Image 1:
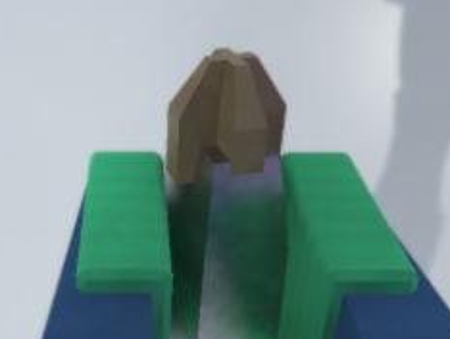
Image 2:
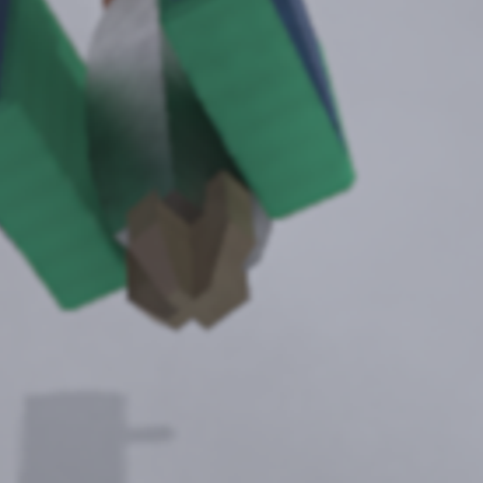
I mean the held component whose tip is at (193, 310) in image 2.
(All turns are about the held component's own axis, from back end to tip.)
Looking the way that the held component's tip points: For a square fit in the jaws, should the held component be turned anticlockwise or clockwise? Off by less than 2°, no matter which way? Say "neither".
anticlockwise

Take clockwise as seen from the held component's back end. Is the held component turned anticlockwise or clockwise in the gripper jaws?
clockwise
